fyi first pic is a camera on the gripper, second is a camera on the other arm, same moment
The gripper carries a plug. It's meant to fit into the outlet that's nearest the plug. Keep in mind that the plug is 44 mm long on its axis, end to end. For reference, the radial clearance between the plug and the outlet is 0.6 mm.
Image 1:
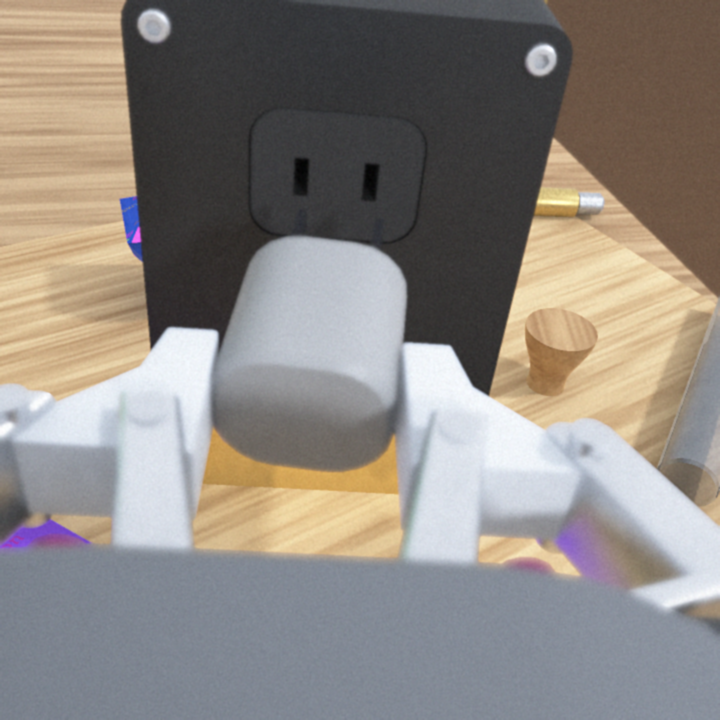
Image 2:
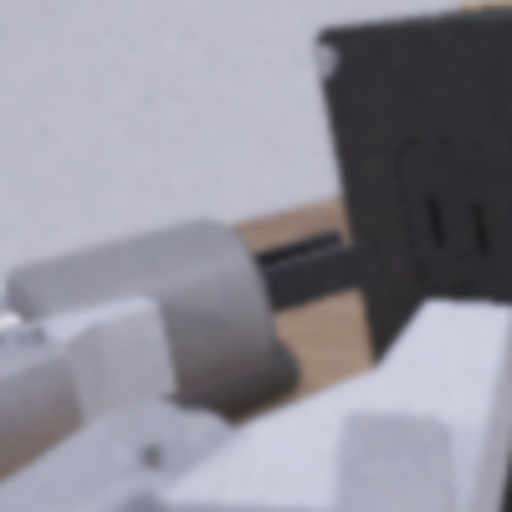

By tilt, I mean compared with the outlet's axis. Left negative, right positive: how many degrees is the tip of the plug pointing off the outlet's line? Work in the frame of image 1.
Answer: 6°

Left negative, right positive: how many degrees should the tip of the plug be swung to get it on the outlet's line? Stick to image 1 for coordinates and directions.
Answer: -6°

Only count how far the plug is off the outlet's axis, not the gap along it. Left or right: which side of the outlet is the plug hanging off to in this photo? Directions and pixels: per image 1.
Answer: right

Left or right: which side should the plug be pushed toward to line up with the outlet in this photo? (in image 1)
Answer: left

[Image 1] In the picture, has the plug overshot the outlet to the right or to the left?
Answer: It has overshot to the right.

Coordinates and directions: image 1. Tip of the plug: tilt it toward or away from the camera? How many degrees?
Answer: Away, 4°

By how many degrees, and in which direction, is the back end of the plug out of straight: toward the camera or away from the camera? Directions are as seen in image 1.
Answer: 4°, away from the camera

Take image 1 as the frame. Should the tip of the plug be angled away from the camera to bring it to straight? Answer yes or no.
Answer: yes
